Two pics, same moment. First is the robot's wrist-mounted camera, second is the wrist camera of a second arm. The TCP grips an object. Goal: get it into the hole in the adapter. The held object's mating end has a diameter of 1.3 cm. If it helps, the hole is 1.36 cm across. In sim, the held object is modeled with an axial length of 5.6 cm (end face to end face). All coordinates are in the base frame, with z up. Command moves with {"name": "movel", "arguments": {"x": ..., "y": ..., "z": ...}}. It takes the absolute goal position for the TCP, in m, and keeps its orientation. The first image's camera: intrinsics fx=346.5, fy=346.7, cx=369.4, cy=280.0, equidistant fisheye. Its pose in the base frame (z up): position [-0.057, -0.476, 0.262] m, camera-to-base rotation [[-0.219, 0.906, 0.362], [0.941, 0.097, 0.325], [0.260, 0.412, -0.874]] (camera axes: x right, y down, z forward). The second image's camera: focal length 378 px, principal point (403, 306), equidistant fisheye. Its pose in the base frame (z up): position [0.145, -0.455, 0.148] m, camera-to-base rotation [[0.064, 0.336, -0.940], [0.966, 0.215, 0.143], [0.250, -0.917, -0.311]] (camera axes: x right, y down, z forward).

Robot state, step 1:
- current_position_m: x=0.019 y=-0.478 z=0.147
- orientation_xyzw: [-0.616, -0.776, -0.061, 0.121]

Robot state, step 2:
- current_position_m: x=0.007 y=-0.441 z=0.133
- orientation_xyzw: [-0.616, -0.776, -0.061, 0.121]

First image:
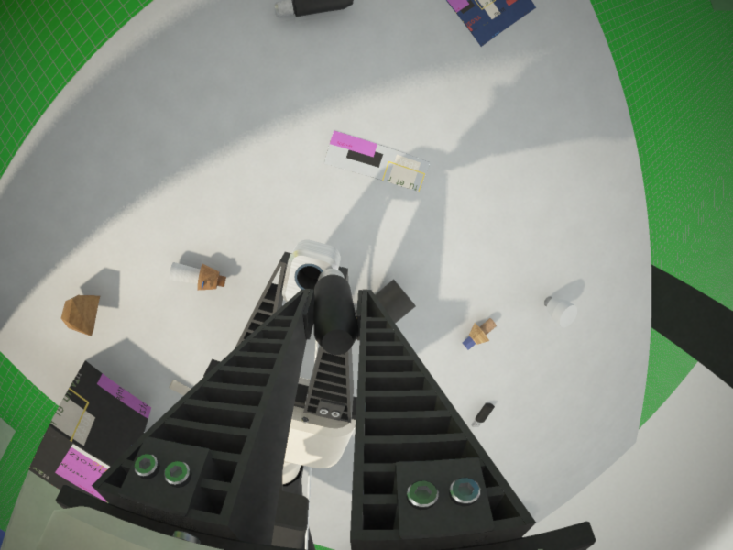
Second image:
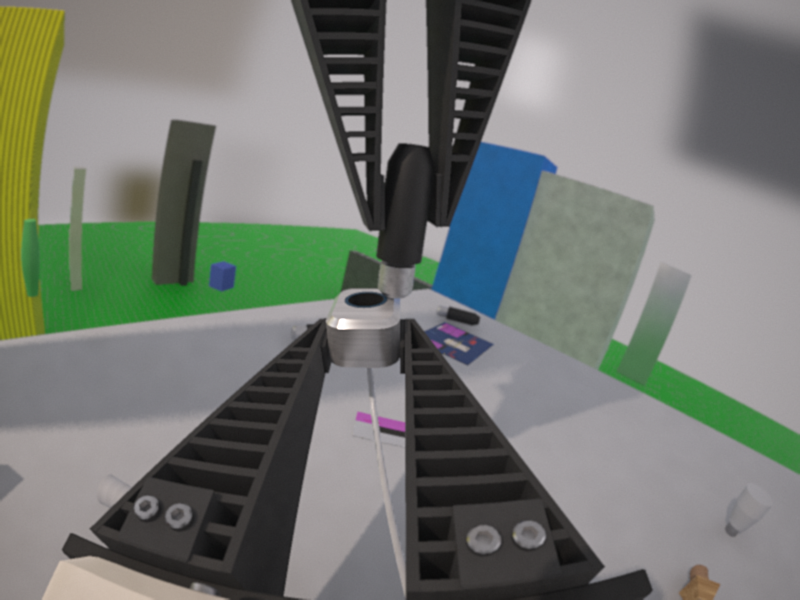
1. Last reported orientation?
[-0.616, -0.776, -0.061, 0.121]
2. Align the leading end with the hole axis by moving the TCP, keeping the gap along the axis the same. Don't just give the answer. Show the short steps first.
Now at x=0.007 y=-0.441 z=0.133
Move by x=0.002 y=-0.010 z=-0.003
x: 0.007 + 0.002 = 0.009
y: -0.441 - 0.010 = -0.451
z: 0.133 - 0.003 = 0.130
Final answer: {"name": "movel", "arguments": {"x": 0.009, "y": -0.451, "z": 0.130}}
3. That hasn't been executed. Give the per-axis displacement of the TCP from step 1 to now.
x=-0.012 y=0.037 z=-0.014
